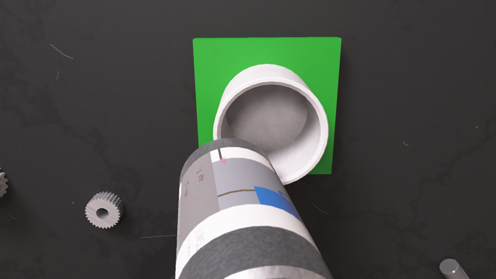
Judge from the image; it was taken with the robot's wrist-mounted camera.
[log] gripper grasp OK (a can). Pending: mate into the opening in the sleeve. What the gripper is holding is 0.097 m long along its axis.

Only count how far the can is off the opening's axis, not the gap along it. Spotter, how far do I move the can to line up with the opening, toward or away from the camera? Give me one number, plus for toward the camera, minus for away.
+23 mm
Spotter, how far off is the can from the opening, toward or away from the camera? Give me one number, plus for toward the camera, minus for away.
-23 mm
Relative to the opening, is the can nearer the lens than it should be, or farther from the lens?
Farther
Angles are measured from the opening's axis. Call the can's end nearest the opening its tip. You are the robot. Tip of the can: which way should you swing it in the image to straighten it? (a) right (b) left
a
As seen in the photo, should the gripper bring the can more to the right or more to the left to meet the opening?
It should bring it more to the right.
